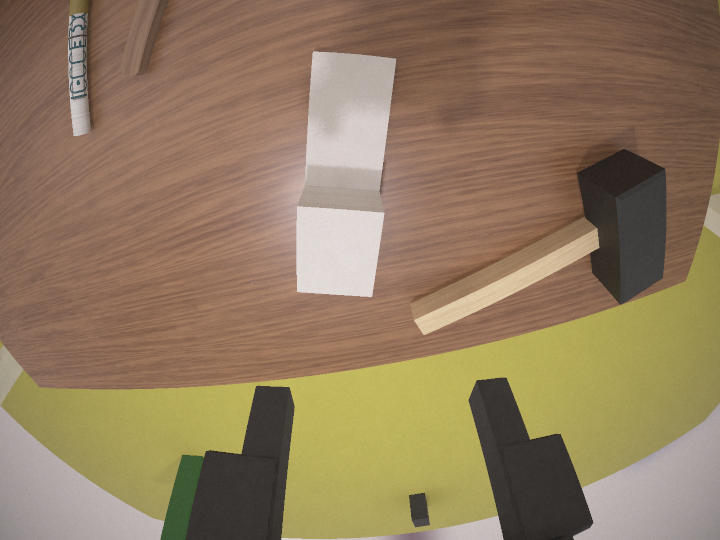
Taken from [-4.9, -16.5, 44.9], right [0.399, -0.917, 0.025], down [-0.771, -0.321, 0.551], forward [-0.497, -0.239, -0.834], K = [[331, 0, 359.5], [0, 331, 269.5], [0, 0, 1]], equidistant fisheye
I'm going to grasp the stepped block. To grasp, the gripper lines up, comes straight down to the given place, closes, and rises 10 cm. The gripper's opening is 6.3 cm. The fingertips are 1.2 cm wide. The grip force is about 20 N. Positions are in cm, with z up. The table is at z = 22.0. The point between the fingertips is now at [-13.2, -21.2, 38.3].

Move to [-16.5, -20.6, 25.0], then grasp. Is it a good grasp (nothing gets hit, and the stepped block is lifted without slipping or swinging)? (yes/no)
yes
